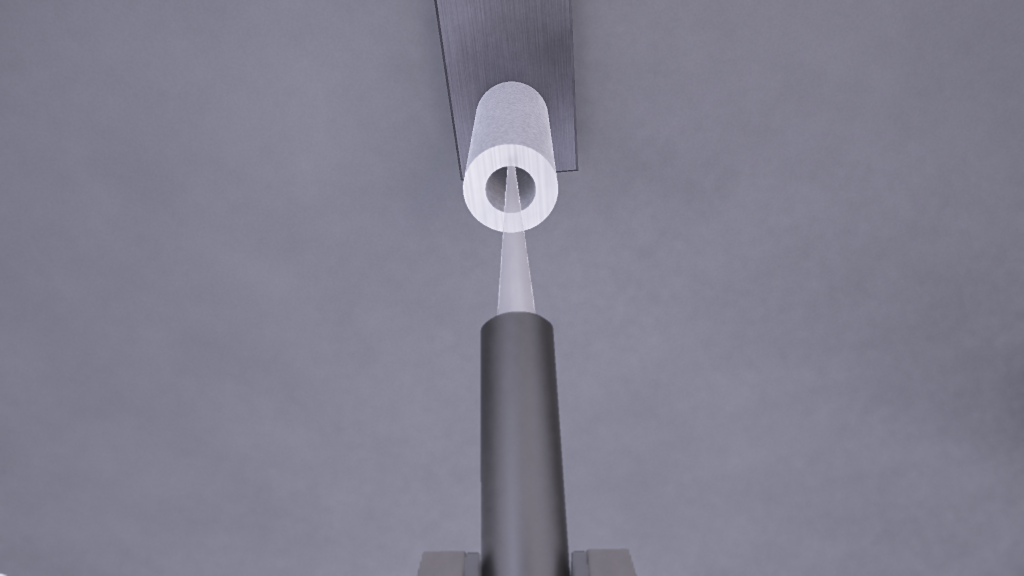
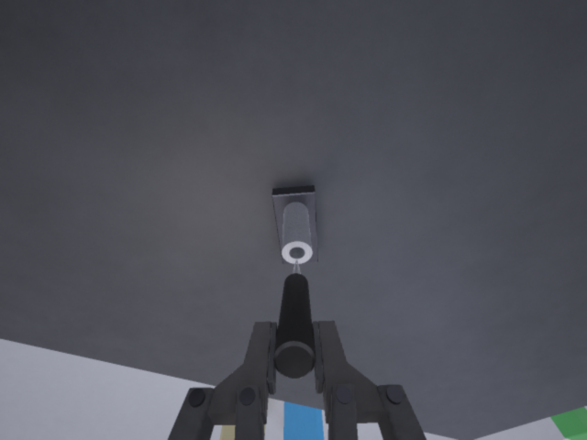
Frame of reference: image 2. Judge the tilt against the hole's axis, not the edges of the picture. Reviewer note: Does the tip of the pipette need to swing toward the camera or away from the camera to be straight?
The tip needs to swing 26° toward the camera.
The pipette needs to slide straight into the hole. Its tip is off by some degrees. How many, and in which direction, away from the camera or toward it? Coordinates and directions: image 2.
26 degrees, away from the camera.
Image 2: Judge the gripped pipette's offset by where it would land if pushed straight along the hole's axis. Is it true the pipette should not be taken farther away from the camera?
Yes
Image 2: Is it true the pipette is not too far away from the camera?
No
